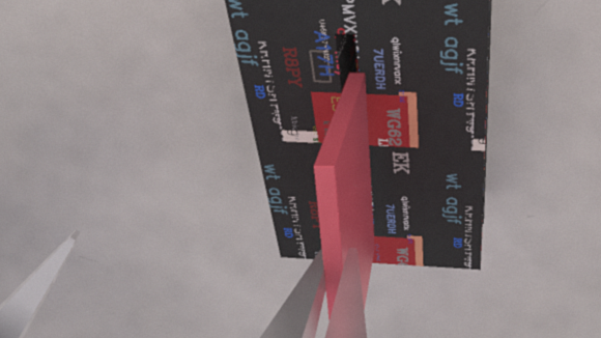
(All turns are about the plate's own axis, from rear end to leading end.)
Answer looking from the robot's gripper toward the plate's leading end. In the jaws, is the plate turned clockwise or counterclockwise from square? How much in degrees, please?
0 degrees
